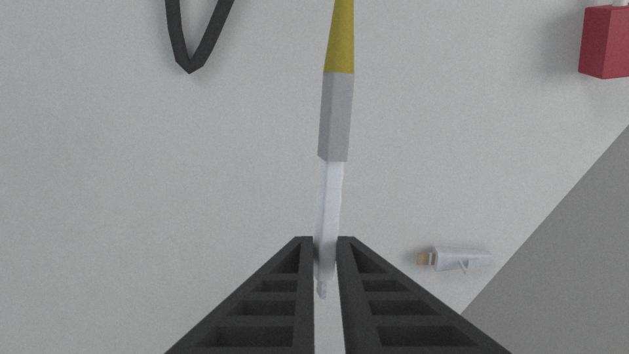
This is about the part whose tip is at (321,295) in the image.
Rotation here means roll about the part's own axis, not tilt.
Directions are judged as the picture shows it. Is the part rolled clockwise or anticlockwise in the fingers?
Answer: Anticlockwise

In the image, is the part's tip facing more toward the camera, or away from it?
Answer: Away
